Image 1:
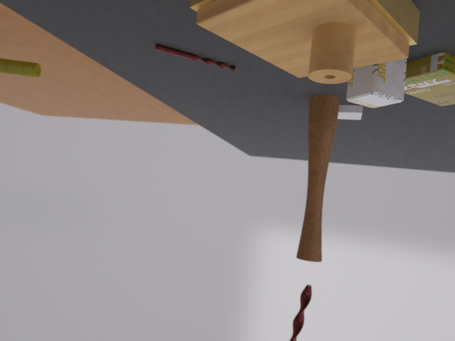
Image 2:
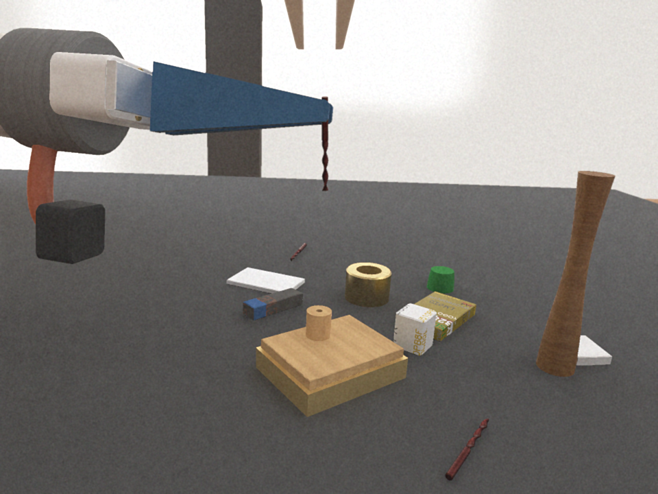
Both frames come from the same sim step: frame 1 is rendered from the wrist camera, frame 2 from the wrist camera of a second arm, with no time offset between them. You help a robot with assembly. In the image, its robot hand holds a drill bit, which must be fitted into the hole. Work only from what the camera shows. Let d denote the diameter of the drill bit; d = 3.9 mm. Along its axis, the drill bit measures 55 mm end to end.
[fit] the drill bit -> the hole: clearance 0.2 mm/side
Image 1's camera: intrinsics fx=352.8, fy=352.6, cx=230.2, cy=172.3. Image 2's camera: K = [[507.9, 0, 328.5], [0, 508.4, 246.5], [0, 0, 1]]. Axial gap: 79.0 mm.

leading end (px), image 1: (309, 285)
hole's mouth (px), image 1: (329, 77)
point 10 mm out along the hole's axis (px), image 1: (327, 102)
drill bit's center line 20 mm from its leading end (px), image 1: (293, 338)
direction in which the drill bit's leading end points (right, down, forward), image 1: [0.30, -0.95, 0.07]
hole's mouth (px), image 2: (319, 310)
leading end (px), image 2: (325, 190)
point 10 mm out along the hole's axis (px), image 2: (319, 296)
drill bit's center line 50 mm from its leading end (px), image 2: (324, 106)
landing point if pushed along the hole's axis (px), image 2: (319, 310)
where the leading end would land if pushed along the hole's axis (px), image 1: (329, 77)
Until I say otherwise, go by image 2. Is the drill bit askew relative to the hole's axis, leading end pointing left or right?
right
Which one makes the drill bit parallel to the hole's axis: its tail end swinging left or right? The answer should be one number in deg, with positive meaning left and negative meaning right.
-3
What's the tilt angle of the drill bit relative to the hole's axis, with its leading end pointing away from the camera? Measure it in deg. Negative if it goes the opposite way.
+11
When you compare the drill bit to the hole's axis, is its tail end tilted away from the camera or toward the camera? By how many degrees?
toward, 11°
